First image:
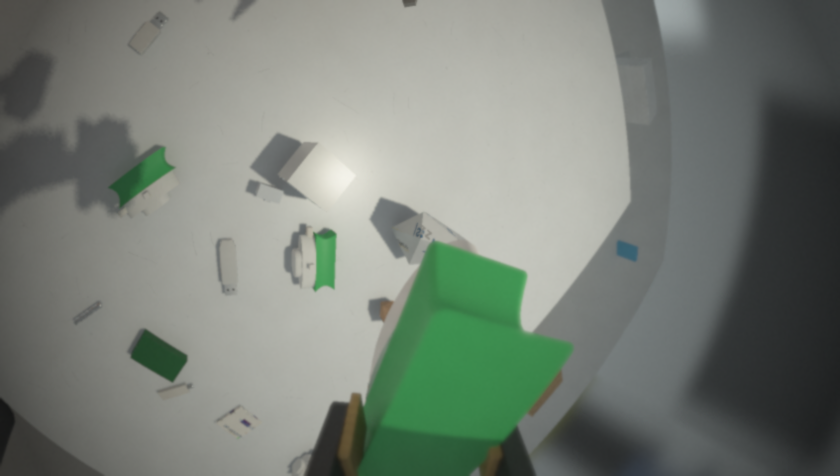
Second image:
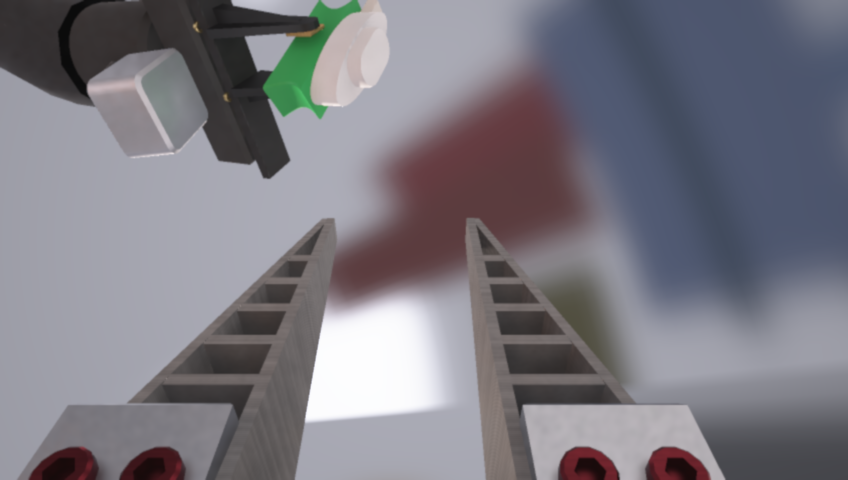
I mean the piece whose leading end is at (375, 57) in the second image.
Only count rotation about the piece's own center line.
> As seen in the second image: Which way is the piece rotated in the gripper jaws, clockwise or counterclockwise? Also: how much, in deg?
Counterclockwise, 19.8 degrees

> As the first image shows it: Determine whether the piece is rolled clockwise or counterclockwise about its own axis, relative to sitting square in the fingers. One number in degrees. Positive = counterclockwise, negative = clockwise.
-19.8

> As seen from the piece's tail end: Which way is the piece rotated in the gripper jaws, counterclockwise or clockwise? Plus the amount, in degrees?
Clockwise, 19.8 degrees
